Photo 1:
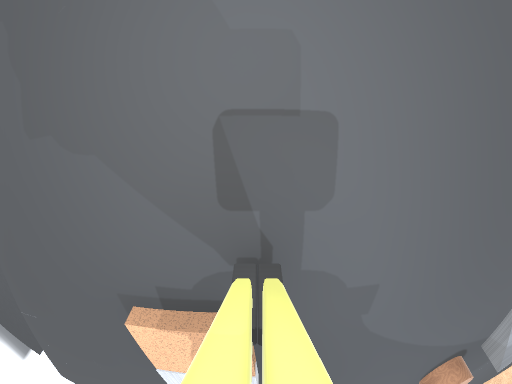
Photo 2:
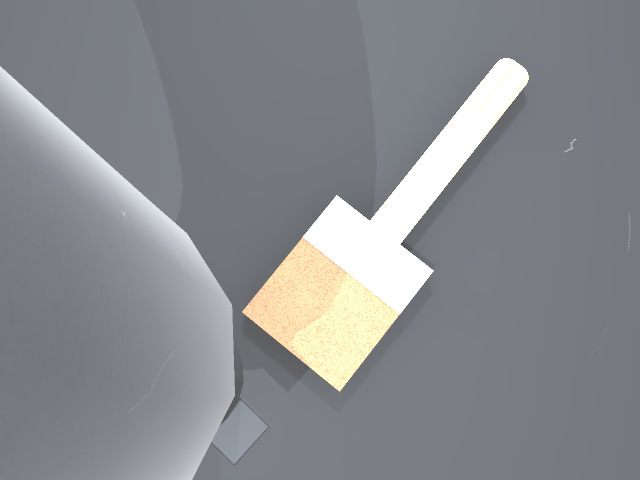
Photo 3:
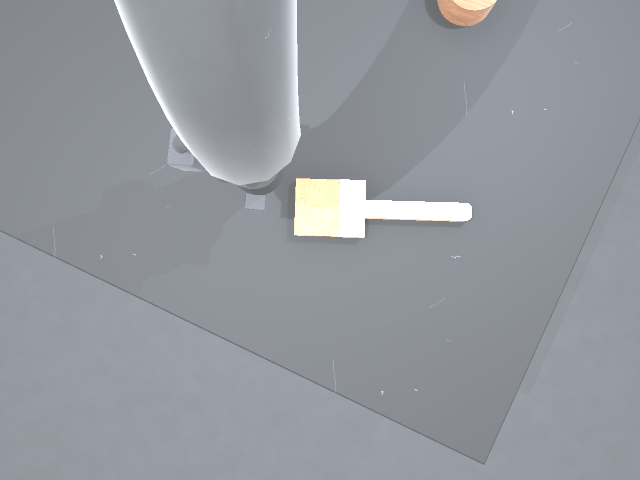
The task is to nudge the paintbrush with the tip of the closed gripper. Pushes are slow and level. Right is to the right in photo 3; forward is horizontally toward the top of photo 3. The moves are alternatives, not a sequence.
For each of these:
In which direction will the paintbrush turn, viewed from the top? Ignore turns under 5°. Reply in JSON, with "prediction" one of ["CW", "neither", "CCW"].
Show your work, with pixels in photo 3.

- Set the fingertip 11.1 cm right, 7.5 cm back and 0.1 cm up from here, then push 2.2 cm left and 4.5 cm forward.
Center of mass: [361, 209]
Path: [377, 245] to [355, 202]
Looking along the push, its line passes 0.2 cm left of the center of mass.
That leaves almost no lever to turn it.
Answer: {"prediction": "neither"}

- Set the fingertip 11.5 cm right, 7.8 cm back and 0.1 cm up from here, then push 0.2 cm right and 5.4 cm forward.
Center of mass: [361, 209]
Path: [381, 248] to [383, 195]
Looking along the push, its line passes 2.2 cm right of the center of mass.
Pushing on the right turns it counterclockwise.
Answer: {"prediction": "CCW"}
